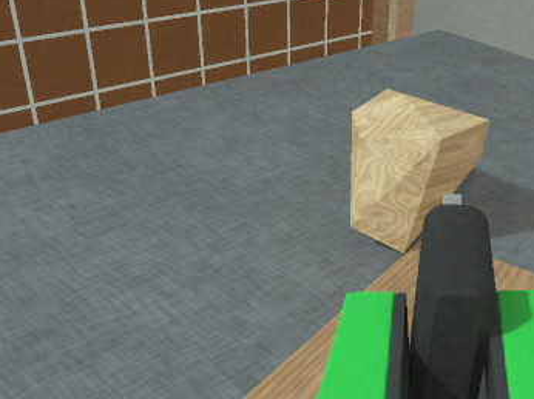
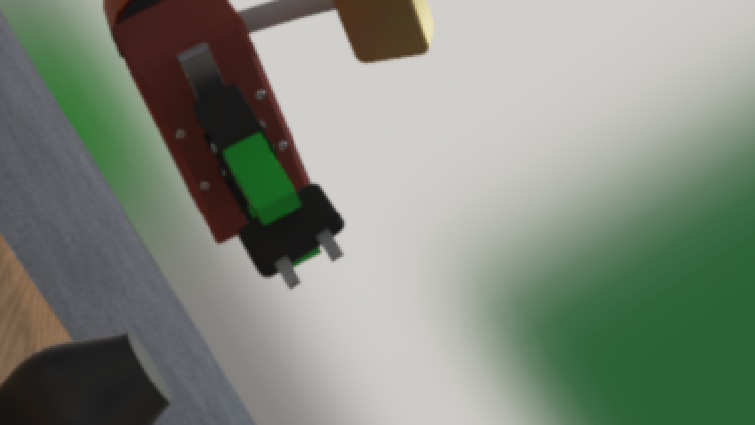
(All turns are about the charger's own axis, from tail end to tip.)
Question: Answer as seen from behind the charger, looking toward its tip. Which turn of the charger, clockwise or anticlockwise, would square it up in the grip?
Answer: Anticlockwise
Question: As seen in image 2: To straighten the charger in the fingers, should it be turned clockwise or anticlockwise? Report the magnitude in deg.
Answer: Clockwise, 7°
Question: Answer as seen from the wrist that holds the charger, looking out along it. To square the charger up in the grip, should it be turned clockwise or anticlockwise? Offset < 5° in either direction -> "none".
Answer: Anticlockwise
